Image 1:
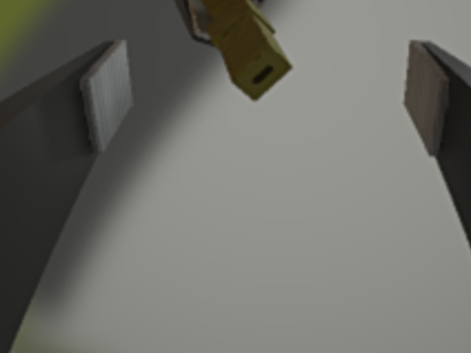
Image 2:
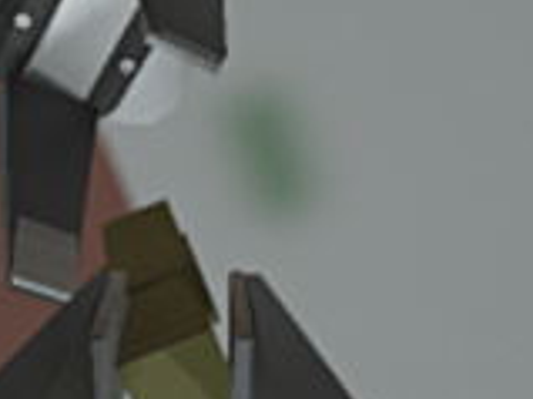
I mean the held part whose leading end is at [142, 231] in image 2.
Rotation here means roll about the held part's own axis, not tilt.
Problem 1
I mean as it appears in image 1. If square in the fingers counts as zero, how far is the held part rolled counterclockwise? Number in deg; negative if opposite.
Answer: -20

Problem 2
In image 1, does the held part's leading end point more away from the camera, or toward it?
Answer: toward

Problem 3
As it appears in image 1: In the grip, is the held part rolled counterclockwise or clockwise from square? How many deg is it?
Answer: clockwise, 20°
